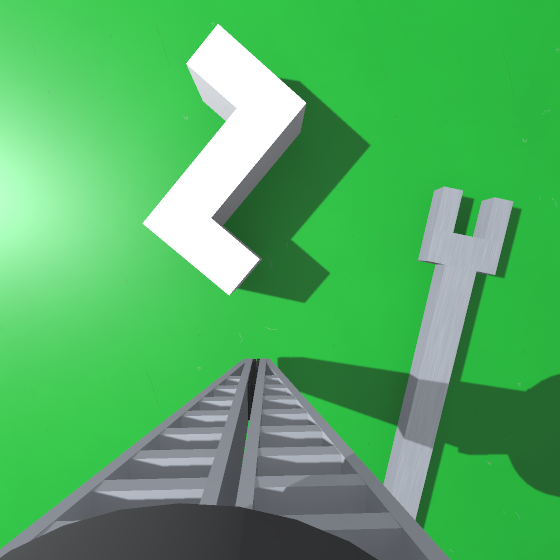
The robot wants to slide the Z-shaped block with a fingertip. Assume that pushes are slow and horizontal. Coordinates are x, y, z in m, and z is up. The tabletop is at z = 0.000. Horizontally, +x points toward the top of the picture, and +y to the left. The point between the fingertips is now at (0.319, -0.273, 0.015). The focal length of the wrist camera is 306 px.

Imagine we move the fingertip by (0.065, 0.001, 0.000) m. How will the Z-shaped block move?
It slides along with almost no turn.

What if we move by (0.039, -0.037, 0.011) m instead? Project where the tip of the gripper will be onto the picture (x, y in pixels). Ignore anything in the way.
(332, 302)

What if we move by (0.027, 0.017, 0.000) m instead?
(223, 321)

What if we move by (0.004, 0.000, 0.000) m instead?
(256, 366)
